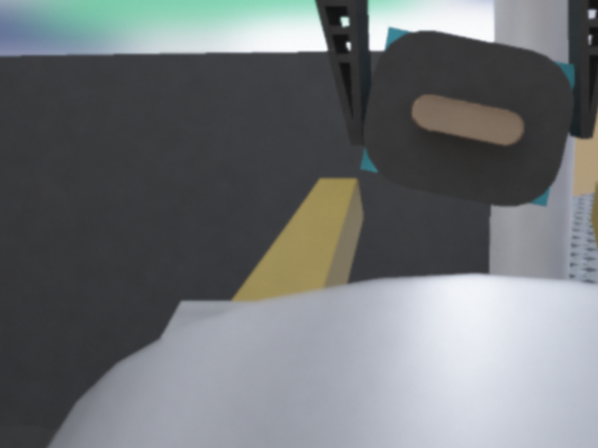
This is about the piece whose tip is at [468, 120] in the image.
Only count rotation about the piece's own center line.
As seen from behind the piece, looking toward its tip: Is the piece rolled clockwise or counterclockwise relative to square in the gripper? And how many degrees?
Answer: Counterclockwise, 13 deg
